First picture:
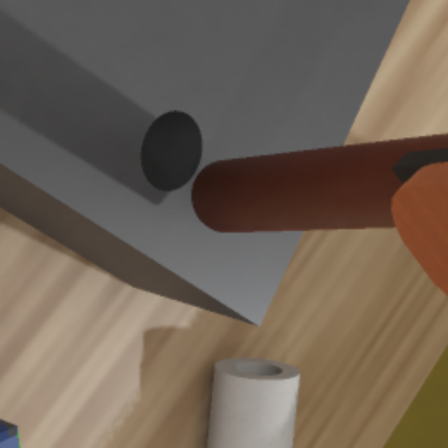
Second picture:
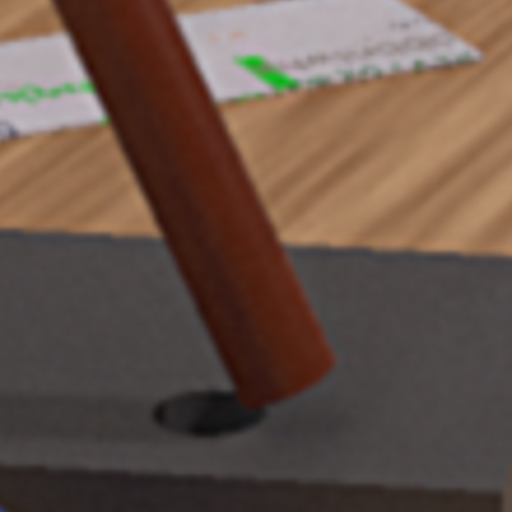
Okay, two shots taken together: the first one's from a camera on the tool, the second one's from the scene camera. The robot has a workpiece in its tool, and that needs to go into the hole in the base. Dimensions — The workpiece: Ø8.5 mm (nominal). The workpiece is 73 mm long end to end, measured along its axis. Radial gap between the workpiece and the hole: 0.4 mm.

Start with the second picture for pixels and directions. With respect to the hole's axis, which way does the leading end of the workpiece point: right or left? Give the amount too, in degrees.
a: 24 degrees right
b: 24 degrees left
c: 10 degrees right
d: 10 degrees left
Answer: a
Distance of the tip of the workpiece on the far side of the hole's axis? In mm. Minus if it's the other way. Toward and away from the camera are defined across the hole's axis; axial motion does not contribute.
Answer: -3.0
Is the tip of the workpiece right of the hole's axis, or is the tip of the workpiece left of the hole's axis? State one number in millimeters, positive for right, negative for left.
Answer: 6.4
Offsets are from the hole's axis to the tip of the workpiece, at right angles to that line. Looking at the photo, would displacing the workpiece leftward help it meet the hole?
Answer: Yes
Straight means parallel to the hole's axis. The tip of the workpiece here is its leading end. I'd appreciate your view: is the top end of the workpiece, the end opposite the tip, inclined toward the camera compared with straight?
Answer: No
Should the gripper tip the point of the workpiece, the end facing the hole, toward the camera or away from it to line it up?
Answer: Away from it
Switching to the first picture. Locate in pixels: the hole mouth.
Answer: (172, 151)
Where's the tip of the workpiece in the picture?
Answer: (225, 196)
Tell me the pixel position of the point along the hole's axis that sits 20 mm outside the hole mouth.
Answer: (299, 181)
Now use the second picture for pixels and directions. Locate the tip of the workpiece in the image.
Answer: (288, 382)
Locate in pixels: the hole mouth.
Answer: (209, 413)
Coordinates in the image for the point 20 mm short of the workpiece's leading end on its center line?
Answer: (187, 165)
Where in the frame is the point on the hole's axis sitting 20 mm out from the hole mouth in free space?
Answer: (208, 184)
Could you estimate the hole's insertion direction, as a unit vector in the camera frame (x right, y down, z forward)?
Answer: [-0.04, 0.96, 0.28]
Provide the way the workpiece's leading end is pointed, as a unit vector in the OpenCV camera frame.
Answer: [0.38, 0.90, 0.22]
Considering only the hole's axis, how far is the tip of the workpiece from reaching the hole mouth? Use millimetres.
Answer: 3.9 mm
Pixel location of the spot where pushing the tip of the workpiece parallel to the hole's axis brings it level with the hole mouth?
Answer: (288, 426)
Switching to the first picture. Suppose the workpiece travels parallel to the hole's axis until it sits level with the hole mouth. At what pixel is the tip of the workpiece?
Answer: (202, 190)
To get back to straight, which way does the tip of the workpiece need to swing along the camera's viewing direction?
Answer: Toward the camera
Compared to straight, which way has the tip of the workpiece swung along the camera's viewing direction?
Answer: Away from the camera
